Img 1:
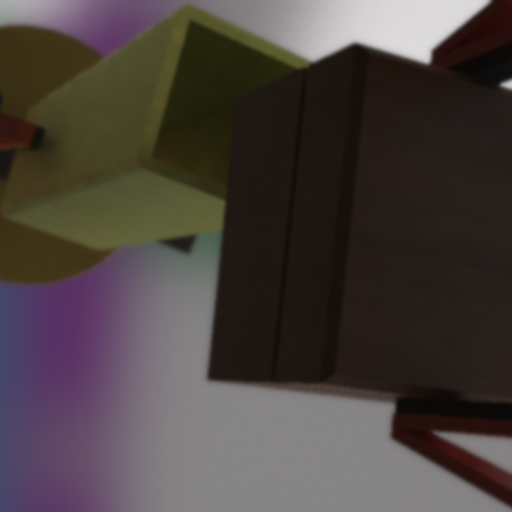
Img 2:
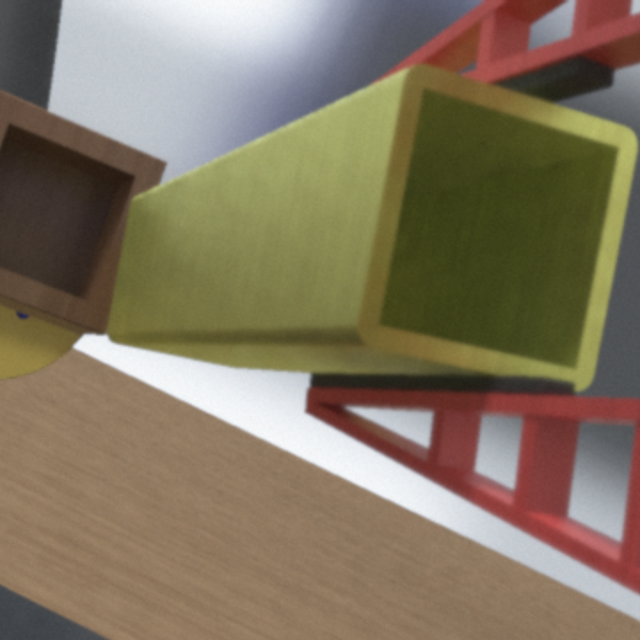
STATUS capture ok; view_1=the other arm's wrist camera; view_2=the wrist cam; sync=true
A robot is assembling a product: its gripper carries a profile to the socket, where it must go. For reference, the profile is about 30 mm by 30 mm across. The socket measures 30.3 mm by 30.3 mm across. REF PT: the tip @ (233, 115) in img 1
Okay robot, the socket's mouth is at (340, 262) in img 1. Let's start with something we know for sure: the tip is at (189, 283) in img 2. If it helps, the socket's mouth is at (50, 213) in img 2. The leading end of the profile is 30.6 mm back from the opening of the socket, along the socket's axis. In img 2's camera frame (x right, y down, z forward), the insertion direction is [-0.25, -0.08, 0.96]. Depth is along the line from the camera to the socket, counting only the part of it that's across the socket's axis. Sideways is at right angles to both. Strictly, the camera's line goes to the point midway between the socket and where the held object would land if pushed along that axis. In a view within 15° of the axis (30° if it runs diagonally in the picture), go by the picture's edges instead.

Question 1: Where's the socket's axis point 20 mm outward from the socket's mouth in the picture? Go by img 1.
(280, 272)

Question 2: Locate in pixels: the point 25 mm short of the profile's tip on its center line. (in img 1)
(183, 135)

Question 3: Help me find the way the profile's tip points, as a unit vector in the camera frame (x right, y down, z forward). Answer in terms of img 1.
[0.44, 0.10, -0.90]

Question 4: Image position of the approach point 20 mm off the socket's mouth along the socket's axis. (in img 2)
(64, 203)

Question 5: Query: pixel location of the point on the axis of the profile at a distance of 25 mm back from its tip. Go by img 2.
(232, 276)

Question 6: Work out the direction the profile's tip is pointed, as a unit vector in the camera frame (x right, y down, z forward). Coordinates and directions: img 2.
[-0.30, -0.07, 0.95]

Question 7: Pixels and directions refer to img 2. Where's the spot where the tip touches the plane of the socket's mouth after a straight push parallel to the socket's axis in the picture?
(154, 289)

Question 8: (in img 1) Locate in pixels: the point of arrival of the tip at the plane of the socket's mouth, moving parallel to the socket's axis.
(319, 76)

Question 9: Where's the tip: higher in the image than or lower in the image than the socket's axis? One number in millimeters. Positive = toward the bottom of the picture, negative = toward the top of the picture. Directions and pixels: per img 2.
16.4

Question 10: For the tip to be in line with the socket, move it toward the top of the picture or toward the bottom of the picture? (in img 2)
up

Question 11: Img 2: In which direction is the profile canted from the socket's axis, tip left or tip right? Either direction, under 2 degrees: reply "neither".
left

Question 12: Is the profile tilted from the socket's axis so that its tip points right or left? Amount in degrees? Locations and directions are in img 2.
3 degrees left

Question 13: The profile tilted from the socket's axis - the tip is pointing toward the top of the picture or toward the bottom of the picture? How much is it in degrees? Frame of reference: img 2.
1 degree down

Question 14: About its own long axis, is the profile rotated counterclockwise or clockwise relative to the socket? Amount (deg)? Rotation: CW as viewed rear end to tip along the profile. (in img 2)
9 degrees counterclockwise

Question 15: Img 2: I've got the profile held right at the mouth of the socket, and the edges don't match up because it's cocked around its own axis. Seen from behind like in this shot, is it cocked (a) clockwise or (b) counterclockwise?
b

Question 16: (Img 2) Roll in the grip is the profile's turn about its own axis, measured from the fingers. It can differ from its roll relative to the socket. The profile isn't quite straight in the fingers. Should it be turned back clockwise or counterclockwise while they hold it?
It should be turned back counterclockwise, 3 degrees.
